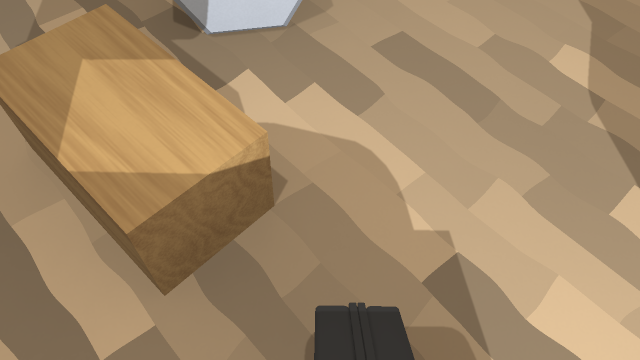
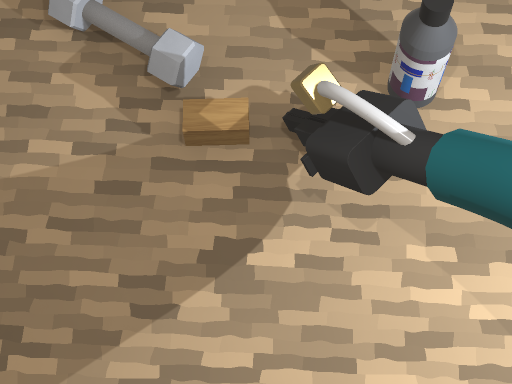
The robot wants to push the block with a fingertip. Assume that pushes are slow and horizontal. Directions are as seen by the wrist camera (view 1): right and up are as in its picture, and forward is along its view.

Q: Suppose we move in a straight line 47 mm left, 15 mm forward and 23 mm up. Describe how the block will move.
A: It slides, and turns clockwise by about 15° (seen from above).

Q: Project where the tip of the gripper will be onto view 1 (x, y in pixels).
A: (157, 226)

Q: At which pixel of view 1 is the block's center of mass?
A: (133, 141)

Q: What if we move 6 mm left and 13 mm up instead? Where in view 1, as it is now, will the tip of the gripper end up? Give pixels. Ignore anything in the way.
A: (324, 280)

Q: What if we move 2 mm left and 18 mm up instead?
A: (345, 254)
